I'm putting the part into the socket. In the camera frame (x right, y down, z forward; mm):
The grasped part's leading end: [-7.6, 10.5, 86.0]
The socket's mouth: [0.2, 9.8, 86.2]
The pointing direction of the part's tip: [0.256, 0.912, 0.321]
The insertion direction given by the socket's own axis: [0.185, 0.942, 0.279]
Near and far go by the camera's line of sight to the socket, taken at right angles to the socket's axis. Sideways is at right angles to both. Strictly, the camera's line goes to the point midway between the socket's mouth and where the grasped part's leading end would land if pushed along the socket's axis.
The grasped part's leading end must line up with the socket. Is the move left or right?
right
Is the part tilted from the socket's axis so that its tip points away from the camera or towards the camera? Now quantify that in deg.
2° away
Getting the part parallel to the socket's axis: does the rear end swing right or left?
right
